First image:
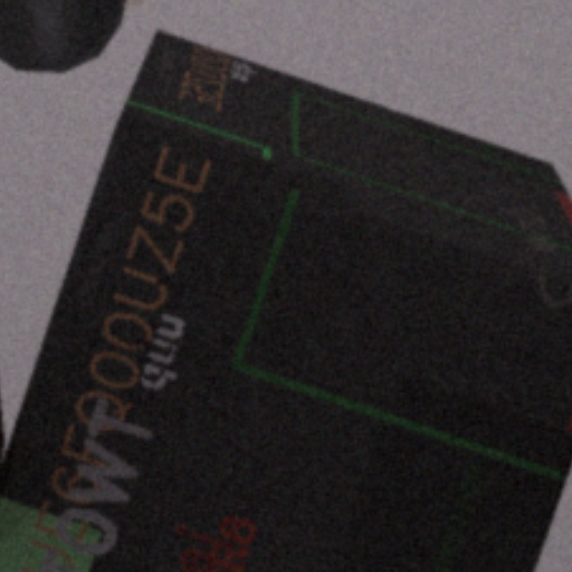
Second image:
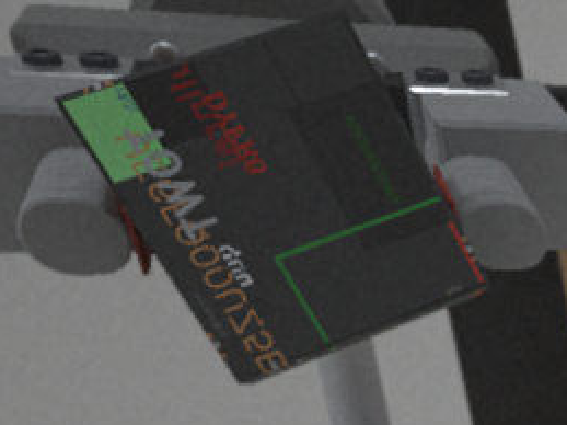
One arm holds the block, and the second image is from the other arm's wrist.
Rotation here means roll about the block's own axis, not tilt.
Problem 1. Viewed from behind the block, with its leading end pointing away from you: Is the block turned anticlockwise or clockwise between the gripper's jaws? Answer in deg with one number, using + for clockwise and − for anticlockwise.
19
